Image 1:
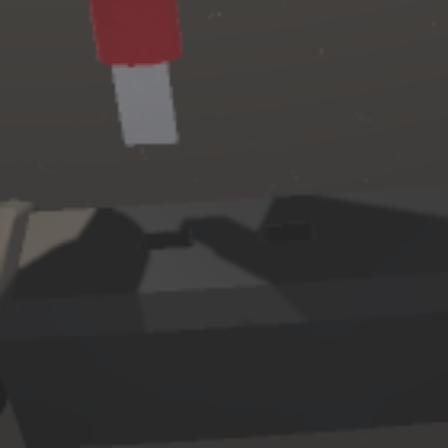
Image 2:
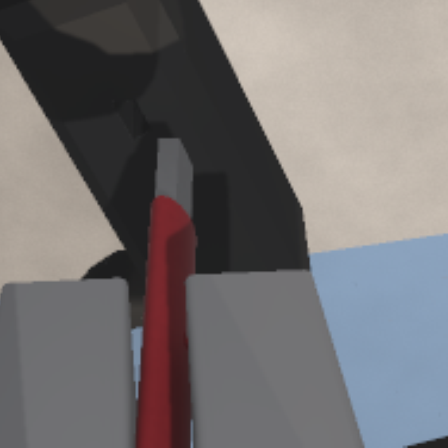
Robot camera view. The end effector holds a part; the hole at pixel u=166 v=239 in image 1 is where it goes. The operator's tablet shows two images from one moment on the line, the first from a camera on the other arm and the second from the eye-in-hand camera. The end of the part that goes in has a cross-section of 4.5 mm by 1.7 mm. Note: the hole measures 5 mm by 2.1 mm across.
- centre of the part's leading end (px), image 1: [152, 137]
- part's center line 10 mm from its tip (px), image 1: [137, 37]
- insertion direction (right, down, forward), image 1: [-0.06, 0.79, 0.61]
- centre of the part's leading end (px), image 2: [176, 153]
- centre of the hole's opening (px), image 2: [133, 118]
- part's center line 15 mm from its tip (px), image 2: [170, 287]
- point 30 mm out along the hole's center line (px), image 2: [127, 386]
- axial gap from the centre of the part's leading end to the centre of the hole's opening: 7.2 mm
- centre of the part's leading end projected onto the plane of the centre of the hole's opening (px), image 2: [175, 100]
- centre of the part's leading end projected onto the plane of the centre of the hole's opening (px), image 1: [163, 205]

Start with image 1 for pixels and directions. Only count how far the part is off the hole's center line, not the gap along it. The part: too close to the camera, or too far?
Too far

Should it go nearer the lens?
Yes

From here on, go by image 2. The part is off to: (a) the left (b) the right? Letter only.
b

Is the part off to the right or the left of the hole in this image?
The right
